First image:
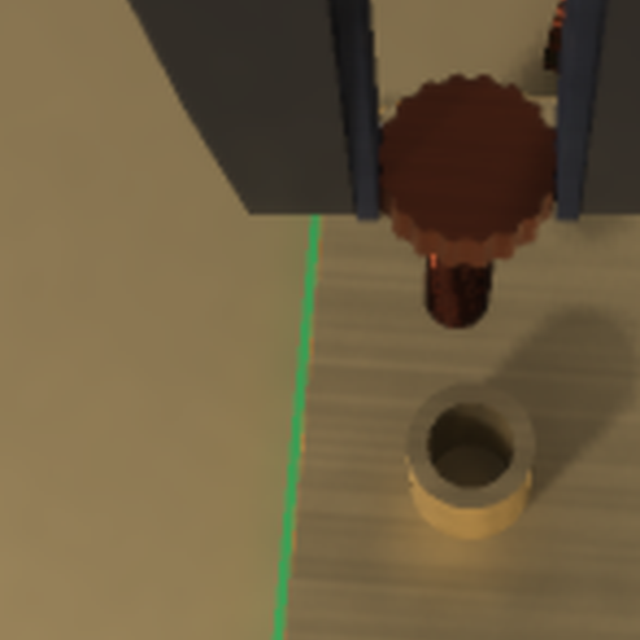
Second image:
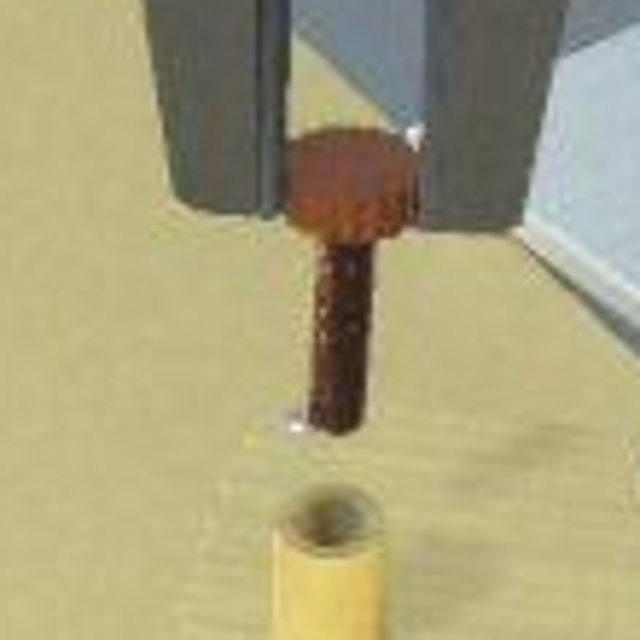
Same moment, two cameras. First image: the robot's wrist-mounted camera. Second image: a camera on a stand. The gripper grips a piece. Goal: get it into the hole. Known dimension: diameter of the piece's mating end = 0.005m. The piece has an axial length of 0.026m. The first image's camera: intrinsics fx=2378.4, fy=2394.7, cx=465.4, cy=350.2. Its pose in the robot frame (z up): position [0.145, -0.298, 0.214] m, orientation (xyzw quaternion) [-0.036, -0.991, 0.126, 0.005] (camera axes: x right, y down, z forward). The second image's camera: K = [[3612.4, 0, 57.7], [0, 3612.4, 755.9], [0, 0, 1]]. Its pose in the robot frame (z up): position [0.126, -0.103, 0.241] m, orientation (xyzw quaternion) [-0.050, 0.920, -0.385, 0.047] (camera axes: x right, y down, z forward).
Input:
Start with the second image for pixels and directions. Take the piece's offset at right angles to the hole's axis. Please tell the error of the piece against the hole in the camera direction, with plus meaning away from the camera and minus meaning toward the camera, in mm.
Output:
+10.6 mm

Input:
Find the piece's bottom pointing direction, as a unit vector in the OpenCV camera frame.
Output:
[0.00, 0.77, 0.64]

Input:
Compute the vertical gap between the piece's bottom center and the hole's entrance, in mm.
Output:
2.2 mm

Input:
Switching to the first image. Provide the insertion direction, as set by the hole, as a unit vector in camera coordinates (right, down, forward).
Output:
[0.00, 0.25, 0.97]

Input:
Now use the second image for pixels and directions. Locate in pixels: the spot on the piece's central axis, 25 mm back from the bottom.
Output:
(352, 168)

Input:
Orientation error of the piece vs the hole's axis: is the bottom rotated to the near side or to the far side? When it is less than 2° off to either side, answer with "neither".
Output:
near side

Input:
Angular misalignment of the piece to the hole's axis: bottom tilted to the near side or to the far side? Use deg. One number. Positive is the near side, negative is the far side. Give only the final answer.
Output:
+5

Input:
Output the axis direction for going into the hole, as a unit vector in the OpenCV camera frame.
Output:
[0.05, 0.71, 0.70]

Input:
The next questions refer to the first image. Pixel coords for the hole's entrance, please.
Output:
(471, 445)

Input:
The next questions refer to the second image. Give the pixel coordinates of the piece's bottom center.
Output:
(336, 421)

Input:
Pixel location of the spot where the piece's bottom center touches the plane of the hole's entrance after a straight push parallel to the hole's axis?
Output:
(336, 441)

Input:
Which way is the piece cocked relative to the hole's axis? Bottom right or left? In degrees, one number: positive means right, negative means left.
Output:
-3

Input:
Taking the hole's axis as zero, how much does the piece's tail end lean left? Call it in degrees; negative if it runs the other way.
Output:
-3

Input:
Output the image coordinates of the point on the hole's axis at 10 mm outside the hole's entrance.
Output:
(330, 429)

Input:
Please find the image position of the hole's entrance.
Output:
(330, 521)

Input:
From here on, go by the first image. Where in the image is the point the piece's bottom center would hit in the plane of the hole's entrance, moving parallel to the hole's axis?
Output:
(457, 308)

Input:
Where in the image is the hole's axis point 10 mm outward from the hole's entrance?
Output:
(471, 415)

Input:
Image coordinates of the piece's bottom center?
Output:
(456, 300)

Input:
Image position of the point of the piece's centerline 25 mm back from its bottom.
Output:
(468, 161)

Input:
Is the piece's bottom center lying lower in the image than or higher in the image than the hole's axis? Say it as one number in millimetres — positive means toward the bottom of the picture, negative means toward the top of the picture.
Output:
-10.6

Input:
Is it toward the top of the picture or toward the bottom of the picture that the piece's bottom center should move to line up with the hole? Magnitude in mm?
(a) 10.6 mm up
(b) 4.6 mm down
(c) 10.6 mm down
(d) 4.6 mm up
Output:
c
